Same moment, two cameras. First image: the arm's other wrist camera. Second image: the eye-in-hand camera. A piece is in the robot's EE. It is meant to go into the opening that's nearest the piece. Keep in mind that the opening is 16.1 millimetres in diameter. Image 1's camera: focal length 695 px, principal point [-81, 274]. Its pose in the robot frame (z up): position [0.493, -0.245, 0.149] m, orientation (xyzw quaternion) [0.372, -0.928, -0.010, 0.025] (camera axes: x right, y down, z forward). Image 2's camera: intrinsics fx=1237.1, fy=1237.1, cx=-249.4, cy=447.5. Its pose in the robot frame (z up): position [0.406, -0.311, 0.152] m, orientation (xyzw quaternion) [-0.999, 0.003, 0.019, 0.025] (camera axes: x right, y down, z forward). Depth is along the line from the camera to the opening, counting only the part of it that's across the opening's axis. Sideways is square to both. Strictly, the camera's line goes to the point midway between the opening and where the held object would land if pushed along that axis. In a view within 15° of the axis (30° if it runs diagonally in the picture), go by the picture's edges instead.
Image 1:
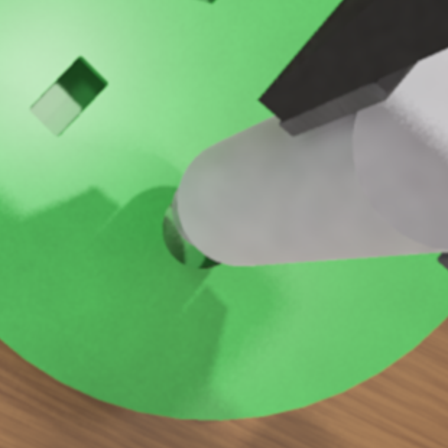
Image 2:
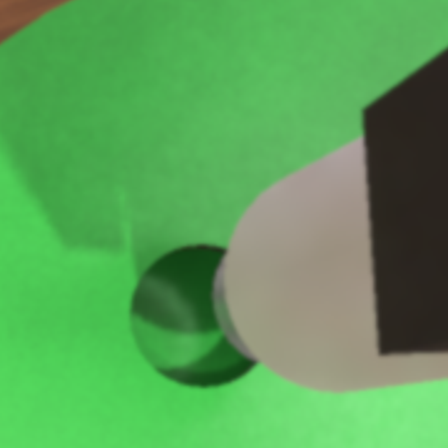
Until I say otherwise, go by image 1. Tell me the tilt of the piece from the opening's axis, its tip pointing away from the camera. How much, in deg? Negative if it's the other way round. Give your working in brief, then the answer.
If it were straight, the piece would be seen about 25° from end-on
It's seen about 25° from end-on
Its rear end leans 25 - 25 = 0°
So: 0

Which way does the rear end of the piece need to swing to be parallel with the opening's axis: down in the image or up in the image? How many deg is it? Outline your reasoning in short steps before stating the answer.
Tip at [210, 210]
50 mm back along its center line: [409, 158]
If it were straight, that would be at [418, 185]
The difference has a component of 27.8 px up in the image
At about 9.11 px/mm, that's 27.8 / 9.11 = 3.1 mm
Its rear end leans asin(3.1 / 50) = 4° that way, so its tip points down in the image
So: 4° down

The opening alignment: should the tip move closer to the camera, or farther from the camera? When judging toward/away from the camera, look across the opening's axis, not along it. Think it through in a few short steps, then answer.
Image 1: tip at [210, 210], opening at [202, 228]
Image 2: tip at [281, 297], opening at [202, 315]
Let g be the gap along the axis, d the offset away from image 1's camera, and s the offset downward in image 1
s ≈ -3.3 mm
In image 1 it looks 1.5 mm out along the axis: 0.41 g + 0.91 d + 0.02 s = 1.5
In image 2 it looks 7.5 mm out along the axis: 0.34 g - 0.86 d - 0.38 s = 7.5
Solving: g = 10.6 mm, d = -3.1 mm
So: Farther
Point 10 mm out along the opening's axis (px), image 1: [226, 226]
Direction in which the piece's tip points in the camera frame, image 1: [-0.02, 0.02, 1.00]
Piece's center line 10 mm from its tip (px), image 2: [328, 281]
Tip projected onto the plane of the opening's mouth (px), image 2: [243, 313]
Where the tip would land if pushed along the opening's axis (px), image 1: [185, 213]
